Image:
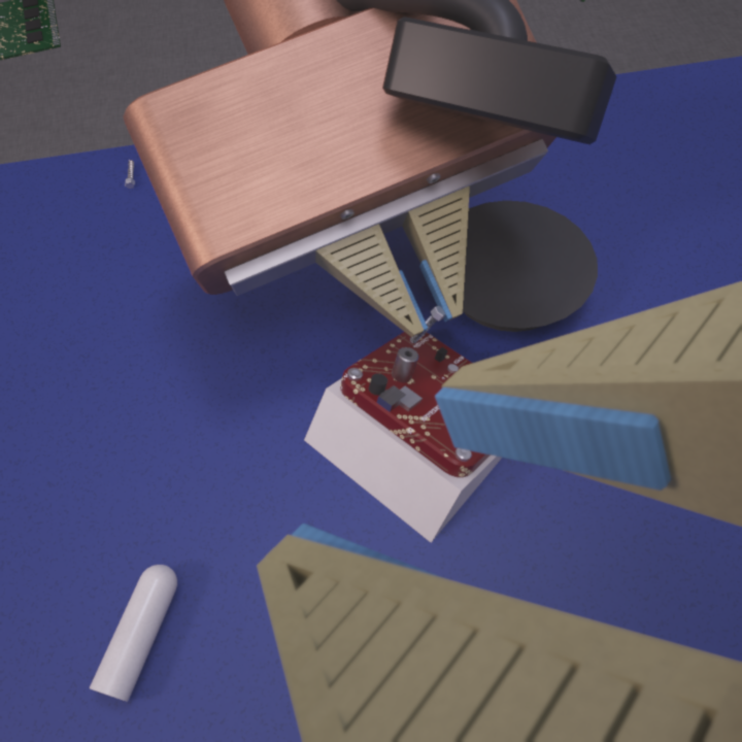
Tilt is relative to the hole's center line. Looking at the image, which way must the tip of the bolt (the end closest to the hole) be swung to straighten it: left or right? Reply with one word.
right
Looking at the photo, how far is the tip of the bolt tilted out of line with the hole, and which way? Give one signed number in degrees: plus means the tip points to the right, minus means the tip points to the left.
-21°
